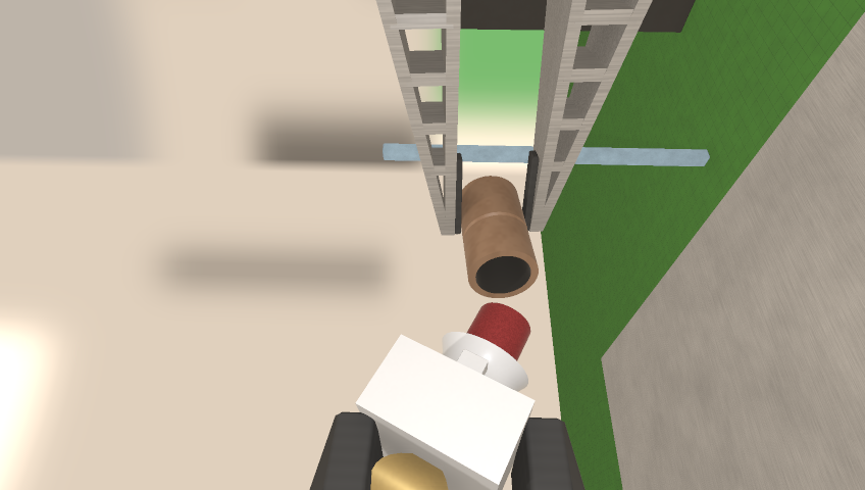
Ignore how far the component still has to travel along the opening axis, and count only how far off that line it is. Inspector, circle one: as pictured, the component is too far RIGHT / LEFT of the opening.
Left

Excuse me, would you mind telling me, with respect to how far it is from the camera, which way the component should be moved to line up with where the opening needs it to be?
Nearer the camera

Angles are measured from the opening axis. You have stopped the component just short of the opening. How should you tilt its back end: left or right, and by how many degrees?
Right, 33°

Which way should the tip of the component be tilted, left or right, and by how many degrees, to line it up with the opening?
Left, 33 degrees
